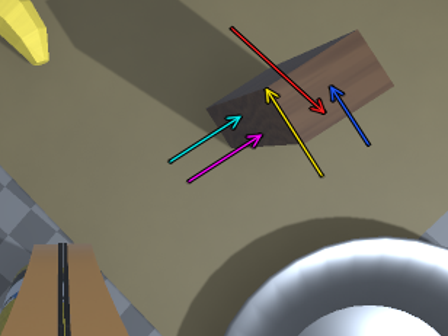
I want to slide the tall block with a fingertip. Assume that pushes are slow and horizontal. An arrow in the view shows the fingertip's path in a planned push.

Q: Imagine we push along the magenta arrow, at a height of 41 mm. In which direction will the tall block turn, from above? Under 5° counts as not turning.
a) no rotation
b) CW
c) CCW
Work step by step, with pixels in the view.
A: The push goes from [188, 181] to [260, 135].
In the view, it goes mostly right.
The center of mass is at [283, 99]. Projected to the push's height, it's at [277, 101].
The push's line passes below the center of mass.
Pushing right, below the center of mass, turns it counterclockwise.
Answer: c
